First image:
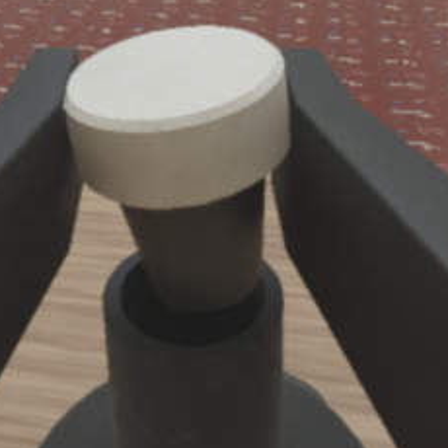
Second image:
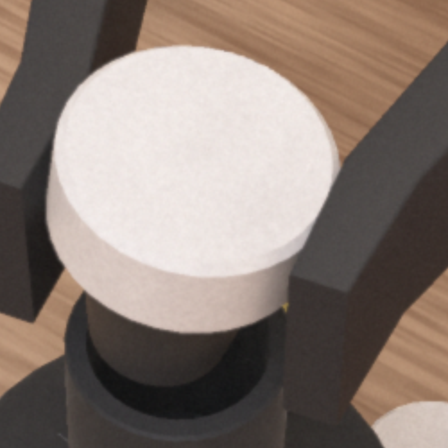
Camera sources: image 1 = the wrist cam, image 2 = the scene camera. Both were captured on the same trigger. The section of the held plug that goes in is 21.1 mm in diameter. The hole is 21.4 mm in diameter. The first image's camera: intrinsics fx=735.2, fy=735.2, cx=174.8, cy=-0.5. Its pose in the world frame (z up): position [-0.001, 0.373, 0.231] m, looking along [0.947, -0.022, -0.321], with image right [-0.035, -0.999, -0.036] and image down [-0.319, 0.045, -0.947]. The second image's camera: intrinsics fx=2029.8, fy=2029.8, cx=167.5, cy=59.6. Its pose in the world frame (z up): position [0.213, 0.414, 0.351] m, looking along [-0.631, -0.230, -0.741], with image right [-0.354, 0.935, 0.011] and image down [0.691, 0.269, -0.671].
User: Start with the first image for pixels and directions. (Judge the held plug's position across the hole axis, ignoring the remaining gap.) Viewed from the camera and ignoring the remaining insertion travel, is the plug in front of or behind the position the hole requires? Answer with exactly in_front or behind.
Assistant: behind

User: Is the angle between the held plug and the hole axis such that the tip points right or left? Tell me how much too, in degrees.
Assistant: right, 7°

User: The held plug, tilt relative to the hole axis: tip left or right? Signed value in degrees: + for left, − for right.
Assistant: -7
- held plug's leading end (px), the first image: [206, 271]
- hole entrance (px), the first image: [192, 290]
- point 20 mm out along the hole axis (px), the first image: [188, 171]
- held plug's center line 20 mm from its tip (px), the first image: [185, 152]
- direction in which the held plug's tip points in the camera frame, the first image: [0.16, 0.93, 0.33]
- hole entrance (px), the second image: [178, 339]
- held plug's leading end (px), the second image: [159, 324]
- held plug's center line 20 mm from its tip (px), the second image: [182, 223]
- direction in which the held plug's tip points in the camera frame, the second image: [-0.13, 0.64, 0.76]
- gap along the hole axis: 2.8 mm
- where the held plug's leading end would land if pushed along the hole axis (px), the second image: [159, 338]
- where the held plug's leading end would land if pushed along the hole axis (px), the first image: [207, 286]

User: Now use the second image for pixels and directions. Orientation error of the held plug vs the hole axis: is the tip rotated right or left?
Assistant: left
